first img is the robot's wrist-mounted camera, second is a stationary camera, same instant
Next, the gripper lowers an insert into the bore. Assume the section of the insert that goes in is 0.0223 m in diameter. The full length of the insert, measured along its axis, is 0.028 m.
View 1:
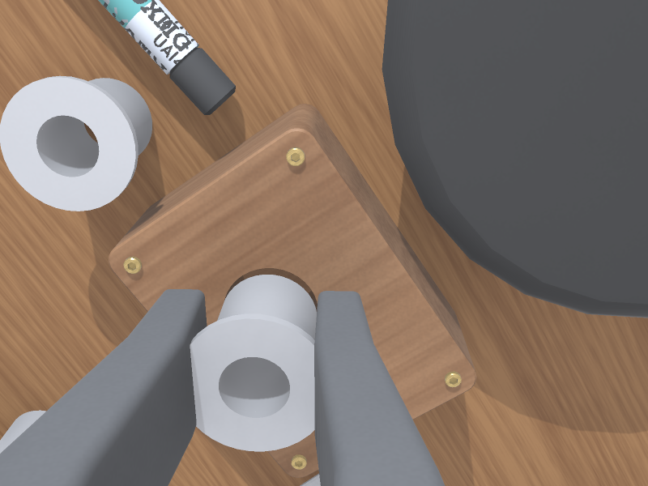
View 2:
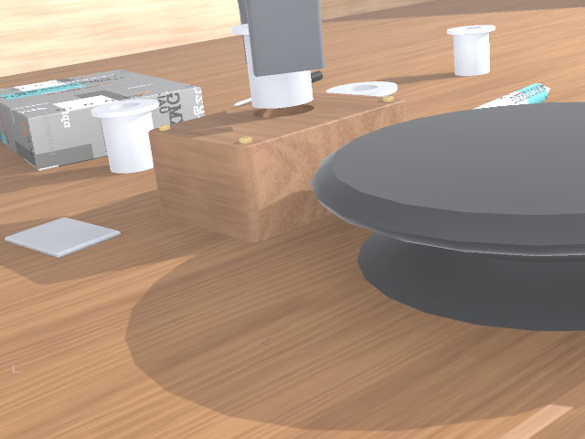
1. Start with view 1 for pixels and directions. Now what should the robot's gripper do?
It's lined up and straight, so slide it straight in.

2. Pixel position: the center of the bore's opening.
(270, 311)

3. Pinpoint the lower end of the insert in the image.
(269, 318)

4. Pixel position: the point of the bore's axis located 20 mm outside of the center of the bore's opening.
(261, 356)

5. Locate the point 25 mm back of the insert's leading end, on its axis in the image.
(256, 378)

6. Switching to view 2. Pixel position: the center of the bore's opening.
(283, 110)

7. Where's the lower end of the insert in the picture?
(282, 102)

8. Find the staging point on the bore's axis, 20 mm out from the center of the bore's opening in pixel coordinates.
(277, 55)

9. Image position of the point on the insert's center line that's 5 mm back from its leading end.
(281, 88)

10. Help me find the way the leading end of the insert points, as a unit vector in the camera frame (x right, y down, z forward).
[0.11, 0.94, 0.31]

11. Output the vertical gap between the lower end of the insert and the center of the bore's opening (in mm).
3.2 mm

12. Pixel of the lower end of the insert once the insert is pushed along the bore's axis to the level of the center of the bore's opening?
(283, 110)

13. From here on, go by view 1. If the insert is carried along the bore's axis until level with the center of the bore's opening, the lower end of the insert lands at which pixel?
(270, 311)
